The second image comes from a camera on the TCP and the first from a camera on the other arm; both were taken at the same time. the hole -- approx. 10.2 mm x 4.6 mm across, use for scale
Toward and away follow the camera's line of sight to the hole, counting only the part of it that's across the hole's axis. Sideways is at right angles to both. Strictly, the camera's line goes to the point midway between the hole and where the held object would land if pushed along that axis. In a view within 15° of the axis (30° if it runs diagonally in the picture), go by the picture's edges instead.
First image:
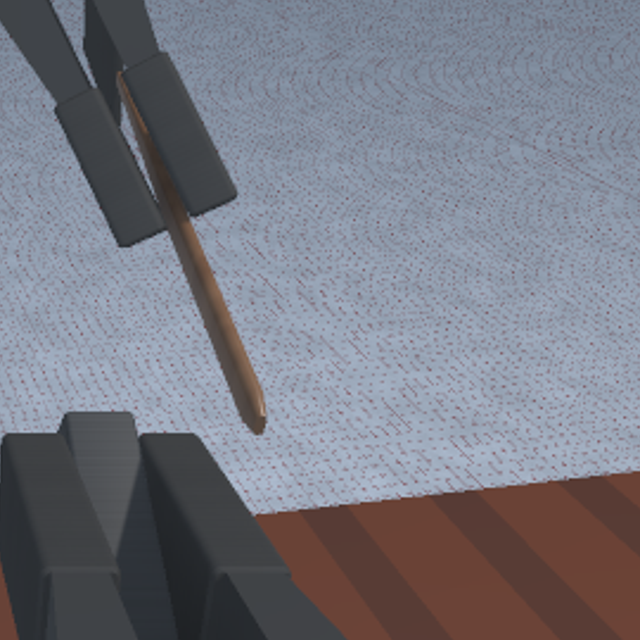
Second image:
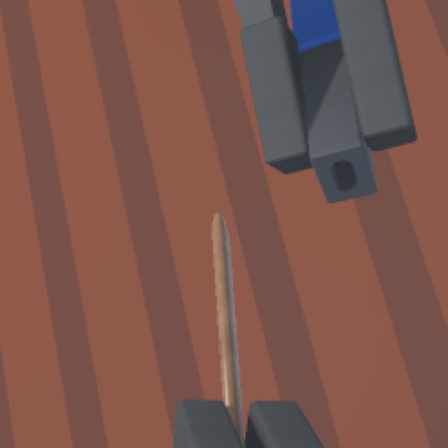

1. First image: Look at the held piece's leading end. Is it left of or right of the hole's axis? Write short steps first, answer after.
Leading end at (260, 425), hole at (88, 434)
Gap along the axis ≈ 2.2 mm
Pushed straight in, it lands at (263, 438)
Its miss has a component of 170.5 px right
Scale that way ≈ 6.47 px/mm
Offset = 170.5 / 6.47 = 26.4 mm
So: Right
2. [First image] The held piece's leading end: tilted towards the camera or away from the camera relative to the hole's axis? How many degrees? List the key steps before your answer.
Leading end at (260, 425)
50 mm back along its center line: (178, 225)
If it were straight, that would be at (193, 191)
The difference has a component of 26.7 px away from the camera
At about 3.0 px/mm, that's 26.7 / 3.0 = 8.9 mm
Its rear end leans asin(8.9 / 50) = 10° that way, so its leading end points towards the camera
So: Towards, 10°
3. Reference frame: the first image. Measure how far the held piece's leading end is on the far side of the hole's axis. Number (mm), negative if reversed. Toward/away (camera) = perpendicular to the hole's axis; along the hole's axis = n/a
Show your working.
The first image: leading end at (260, 425), hole at (88, 434)
The second image: leading end at (219, 218), hole at (344, 176)
Let g be the gap along the axis, d the offset away from the first image's camera, and s the offset to the right in the first image
s ≈ 26.4 mm
In the first image it looks -1.8 mm out along the axis: 0.91 g - 0.41 d + 0.04 s = -1.8
In the second image it looks 5.3 mm out along the axis: 0.74 g + 0.66 d - 0.15 s = 5.3
Solving: g = 2.1 mm, d = 11.7 mm
So: 11.7
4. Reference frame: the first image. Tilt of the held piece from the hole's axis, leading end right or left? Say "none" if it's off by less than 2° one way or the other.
Right
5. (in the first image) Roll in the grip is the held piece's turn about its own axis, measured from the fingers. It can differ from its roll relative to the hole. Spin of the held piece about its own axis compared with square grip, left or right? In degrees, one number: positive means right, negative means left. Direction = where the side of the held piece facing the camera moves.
23
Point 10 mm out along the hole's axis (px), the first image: (79, 378)
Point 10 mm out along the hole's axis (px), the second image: (348, 211)
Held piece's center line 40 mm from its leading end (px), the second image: (231, 382)
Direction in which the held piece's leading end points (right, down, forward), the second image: [0.04, -0.89, 0.45]
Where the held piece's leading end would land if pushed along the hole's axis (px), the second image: (219, 211)
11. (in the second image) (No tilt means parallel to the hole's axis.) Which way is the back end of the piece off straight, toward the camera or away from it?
Away from the camera, by 11°.
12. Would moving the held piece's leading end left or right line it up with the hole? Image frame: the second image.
Right
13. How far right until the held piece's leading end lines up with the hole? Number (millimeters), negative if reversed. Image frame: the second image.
27.5
